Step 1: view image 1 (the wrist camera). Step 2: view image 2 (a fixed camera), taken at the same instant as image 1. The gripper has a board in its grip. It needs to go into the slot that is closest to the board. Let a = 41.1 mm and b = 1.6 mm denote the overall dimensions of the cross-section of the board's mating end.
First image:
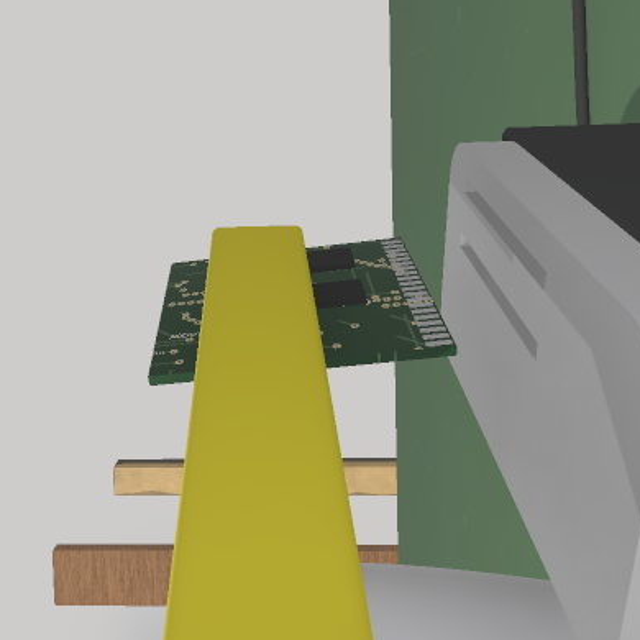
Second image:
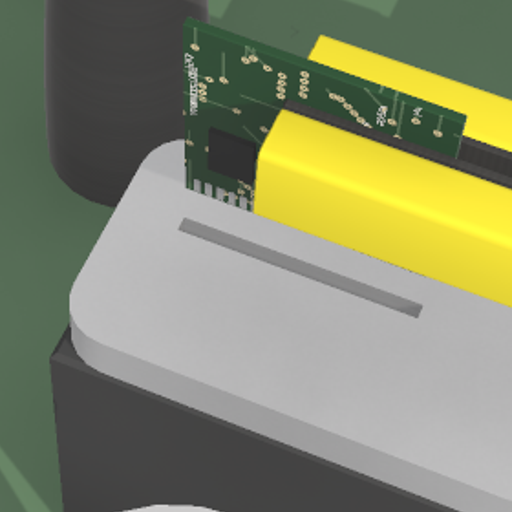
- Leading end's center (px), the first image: [425, 287]
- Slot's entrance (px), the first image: [492, 286]
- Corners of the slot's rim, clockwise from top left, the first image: [461, 232], [537, 343], [535, 361], [459, 246]
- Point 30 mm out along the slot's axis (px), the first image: [305, 290]
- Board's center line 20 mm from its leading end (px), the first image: [301, 300]
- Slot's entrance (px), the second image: [299, 267]
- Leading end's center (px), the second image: [306, 228]
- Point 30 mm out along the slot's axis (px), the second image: [314, 154]
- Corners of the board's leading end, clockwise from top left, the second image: [190, 181], [428, 269], [425, 277], [186, 189]
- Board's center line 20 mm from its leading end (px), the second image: [313, 161]
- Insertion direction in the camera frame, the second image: [-0.05, 0.52, 0.85]
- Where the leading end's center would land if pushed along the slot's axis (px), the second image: [301, 266]
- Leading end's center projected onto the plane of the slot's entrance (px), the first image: [493, 286]

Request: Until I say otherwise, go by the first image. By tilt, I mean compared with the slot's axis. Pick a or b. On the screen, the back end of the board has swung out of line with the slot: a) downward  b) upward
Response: a

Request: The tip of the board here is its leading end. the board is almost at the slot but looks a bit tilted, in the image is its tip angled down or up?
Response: its tip is angled up.

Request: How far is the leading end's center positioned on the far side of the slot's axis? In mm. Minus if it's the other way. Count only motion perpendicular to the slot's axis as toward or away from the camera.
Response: 0

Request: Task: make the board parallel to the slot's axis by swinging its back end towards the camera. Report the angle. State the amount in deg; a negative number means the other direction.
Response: 2

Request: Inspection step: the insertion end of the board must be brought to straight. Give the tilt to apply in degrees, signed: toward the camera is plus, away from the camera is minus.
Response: -2°
